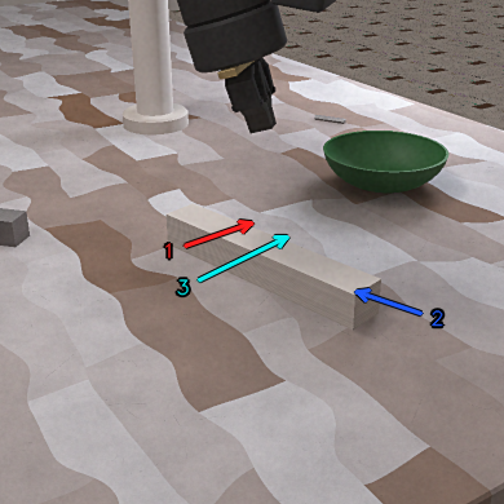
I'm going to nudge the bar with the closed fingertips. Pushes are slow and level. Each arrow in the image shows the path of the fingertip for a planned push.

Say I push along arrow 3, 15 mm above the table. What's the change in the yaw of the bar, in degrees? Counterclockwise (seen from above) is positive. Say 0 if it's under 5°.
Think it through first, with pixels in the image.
The push goes from (199, 280) to (286, 237).
In the image, it goes mostly right.
The center of mass is at (264, 260).
The push's line passes above the center of mass.
Pushing right, above the center of mass, turns it clockwise.
Answer: -36
